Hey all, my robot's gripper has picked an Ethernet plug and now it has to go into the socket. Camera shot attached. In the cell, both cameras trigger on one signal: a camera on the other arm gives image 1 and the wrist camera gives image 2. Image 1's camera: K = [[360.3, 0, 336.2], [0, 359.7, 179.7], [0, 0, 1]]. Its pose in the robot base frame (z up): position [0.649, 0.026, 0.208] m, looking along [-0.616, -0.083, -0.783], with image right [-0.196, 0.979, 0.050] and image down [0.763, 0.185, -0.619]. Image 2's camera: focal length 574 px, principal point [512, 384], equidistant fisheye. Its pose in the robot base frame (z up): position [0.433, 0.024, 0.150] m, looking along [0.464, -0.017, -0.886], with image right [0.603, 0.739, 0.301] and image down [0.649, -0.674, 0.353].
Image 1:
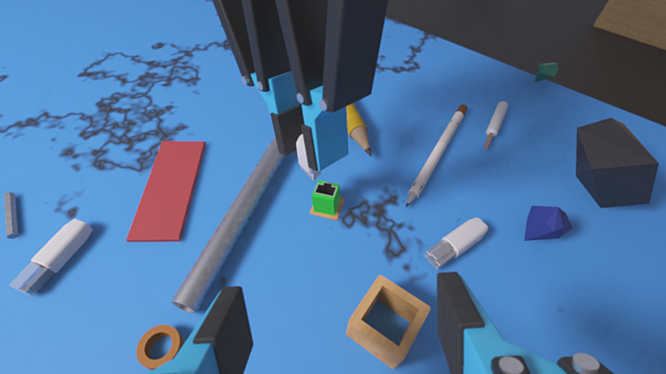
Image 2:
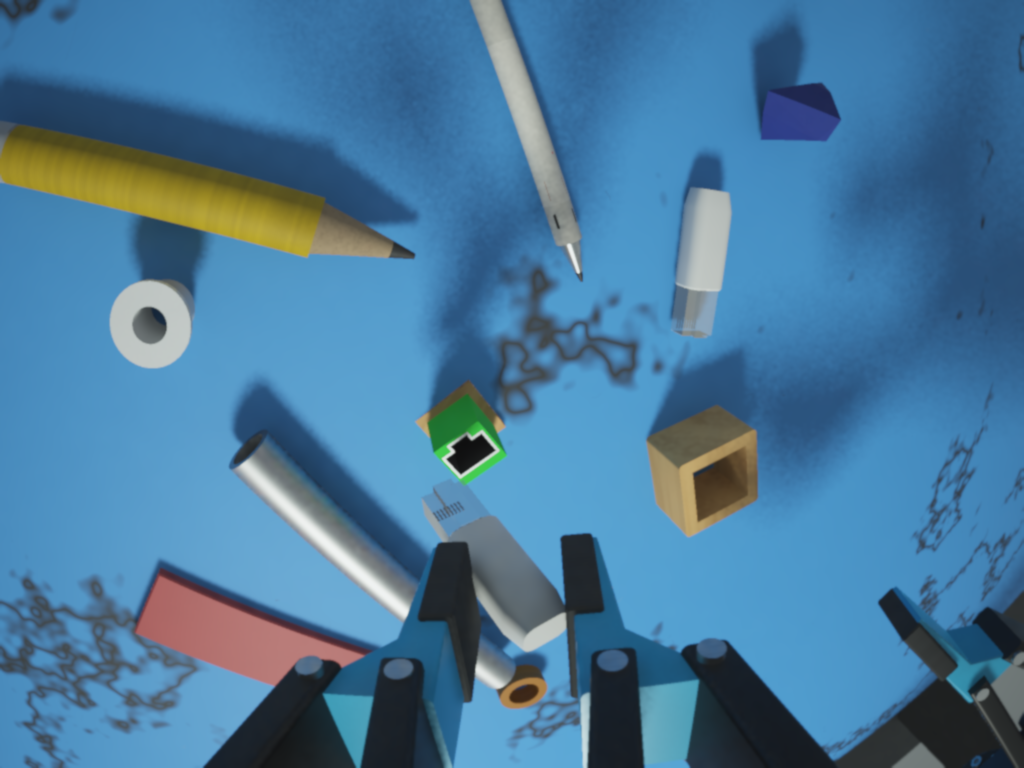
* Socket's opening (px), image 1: [325, 190]
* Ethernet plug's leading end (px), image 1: [311, 171]
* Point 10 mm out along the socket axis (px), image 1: [324, 180]
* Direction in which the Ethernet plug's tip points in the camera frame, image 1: [-0.06, 0.33, 0.94]
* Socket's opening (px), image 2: [470, 454]
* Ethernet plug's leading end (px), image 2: [443, 496]
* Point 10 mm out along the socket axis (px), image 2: [477, 474]
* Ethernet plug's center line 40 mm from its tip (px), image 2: [531, 613]
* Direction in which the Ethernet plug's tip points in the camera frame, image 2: [-0.53, -0.49, 0.69]
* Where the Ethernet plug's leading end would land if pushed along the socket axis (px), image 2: [437, 468]
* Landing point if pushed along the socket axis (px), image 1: [312, 184]

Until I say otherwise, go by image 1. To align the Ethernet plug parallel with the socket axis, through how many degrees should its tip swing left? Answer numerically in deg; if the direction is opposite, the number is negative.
-3

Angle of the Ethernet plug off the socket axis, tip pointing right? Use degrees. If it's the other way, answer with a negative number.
-3

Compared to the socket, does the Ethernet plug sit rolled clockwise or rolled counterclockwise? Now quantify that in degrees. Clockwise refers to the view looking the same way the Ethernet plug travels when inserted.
Clockwise, 29°

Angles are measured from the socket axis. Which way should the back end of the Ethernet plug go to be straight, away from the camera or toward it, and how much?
Away from the camera, 21 degrees.

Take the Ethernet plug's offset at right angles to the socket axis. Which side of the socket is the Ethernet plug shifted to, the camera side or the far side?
The far side, 6.1 mm.

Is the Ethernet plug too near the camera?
No

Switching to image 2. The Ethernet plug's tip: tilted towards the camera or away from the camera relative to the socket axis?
Towards

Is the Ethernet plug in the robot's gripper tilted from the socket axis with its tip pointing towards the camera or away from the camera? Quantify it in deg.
Towards, 13°
